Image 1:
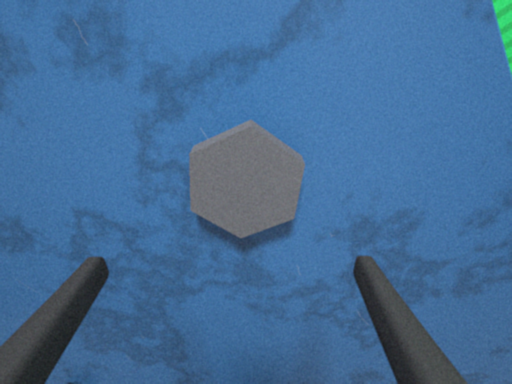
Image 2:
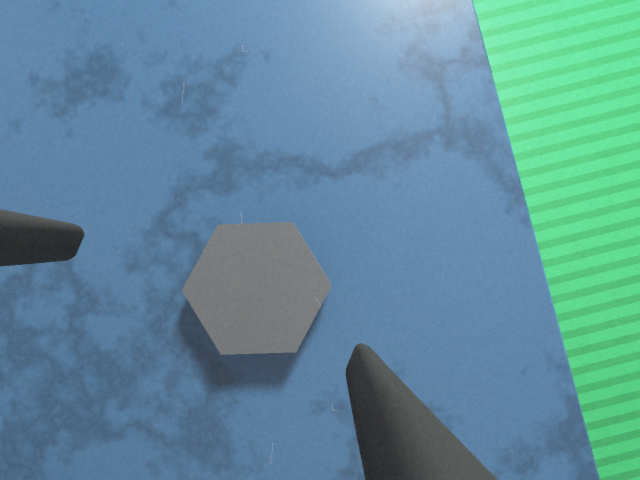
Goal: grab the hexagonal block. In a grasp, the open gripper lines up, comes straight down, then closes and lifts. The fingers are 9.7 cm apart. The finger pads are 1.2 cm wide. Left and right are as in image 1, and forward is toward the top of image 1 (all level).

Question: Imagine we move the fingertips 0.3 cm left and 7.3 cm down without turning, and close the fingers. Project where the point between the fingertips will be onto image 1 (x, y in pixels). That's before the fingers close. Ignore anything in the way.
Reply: [234, 180]

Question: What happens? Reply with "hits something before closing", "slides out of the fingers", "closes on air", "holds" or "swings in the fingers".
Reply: holds
